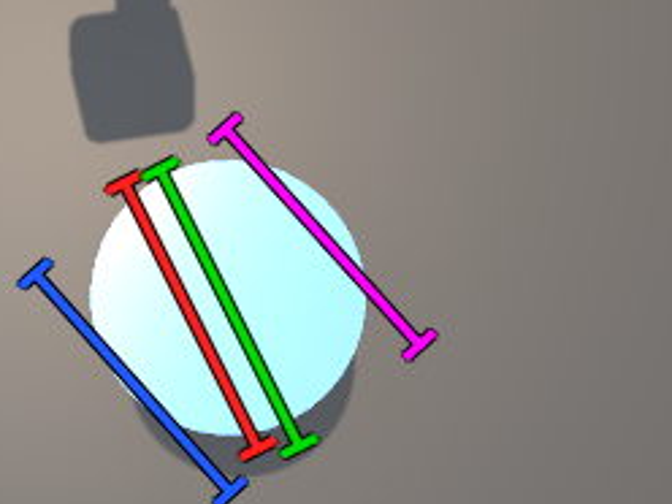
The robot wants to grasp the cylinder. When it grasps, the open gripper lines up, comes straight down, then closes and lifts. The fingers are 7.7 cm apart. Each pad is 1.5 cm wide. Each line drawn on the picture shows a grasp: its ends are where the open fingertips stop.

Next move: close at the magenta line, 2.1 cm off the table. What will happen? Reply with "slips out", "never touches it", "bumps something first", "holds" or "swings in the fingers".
slips out
